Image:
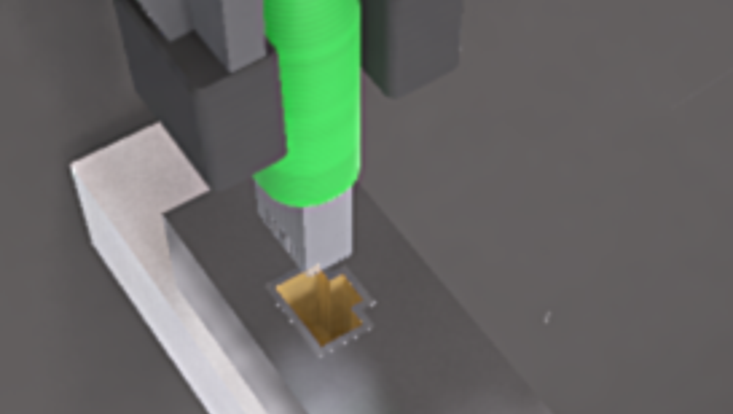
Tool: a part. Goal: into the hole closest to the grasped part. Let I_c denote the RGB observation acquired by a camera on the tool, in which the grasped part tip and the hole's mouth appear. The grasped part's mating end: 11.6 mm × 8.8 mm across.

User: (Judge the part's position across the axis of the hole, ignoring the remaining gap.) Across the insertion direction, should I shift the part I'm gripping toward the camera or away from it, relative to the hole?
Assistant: I should shift it away from the camera.

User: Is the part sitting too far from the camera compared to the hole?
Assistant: No

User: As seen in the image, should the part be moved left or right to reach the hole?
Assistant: Right

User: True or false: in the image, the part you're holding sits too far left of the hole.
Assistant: True

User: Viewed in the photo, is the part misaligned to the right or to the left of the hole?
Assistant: Left
